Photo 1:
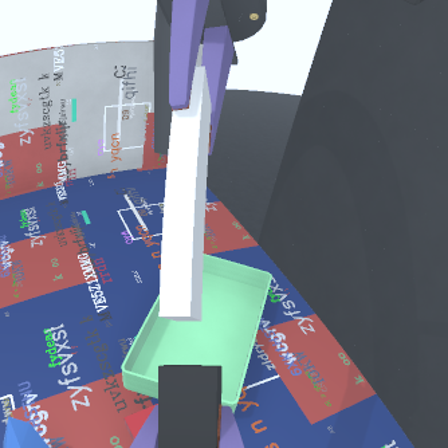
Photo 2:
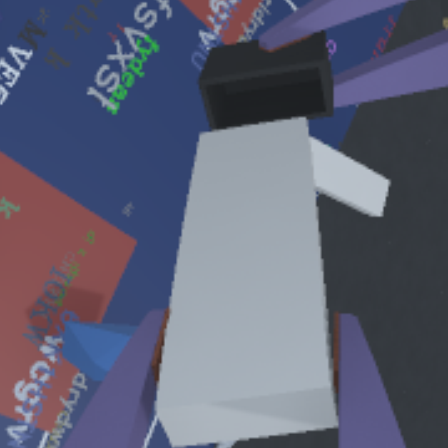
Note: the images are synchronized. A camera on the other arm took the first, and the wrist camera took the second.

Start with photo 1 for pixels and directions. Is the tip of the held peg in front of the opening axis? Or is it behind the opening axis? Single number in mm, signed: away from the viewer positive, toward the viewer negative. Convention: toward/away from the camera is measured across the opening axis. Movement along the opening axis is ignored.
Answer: 4

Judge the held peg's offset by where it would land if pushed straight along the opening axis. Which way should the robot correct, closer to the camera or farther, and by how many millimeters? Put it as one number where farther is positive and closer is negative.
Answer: -4 mm

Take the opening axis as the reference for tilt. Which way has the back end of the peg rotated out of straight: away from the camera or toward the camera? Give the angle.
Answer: Toward the camera, 3°

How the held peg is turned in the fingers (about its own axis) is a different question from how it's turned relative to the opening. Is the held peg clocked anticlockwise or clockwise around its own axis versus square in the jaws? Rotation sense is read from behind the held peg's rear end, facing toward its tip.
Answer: anticlockwise

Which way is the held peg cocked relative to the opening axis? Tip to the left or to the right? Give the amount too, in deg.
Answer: right, 1 deg

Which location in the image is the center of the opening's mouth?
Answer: [194, 365]

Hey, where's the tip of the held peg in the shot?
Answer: [182, 318]

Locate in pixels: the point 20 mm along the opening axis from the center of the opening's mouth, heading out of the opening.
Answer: [195, 314]

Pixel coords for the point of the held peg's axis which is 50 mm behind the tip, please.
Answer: [187, 200]

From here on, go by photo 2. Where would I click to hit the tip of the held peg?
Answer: [256, 141]

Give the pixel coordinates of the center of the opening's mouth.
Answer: [265, 98]

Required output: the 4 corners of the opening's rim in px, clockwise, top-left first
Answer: [204, 85], [318, 67], [326, 111], [216, 129]

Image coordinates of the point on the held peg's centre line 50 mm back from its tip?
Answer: [252, 234]

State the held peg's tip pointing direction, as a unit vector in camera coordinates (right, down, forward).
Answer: [-0.12, -0.62, 0.78]

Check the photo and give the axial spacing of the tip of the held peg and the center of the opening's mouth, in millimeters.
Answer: 19 mm

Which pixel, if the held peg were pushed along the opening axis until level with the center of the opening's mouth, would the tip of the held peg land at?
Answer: [260, 115]

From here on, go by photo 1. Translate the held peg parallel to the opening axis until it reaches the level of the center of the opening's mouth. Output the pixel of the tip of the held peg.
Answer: [181, 365]
